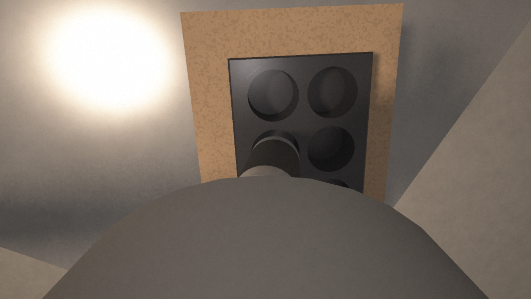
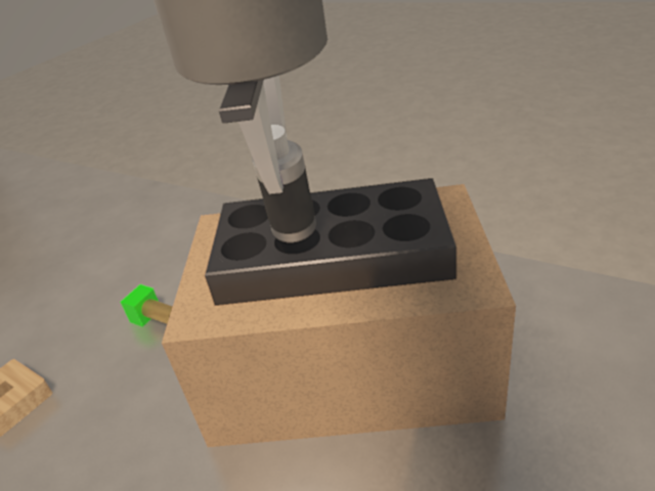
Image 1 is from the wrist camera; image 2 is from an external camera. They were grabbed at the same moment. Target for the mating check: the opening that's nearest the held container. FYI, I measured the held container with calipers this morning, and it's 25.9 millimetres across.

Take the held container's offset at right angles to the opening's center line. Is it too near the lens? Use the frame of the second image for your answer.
Yes

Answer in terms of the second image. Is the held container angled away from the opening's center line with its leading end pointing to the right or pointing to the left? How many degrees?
right, 1 degree

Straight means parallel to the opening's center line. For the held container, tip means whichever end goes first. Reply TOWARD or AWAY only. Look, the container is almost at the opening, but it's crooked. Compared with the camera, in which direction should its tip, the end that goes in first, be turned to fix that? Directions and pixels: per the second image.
TOWARD

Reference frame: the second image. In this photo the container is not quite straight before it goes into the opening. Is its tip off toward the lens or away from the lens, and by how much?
Away from the lens, 10°
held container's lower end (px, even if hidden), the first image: (275, 158)
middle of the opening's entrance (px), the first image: (275, 153)
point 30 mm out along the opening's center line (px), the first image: (281, 173)
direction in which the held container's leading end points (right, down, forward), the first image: [0.11, -0.31, 0.94]
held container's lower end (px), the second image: (294, 227)
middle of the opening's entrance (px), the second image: (297, 239)
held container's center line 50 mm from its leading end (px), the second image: (278, 158)
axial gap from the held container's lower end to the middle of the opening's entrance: 9.3 mm
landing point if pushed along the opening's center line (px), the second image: (297, 240)
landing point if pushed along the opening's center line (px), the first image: (273, 152)

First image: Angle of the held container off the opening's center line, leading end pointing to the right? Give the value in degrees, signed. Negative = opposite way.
10
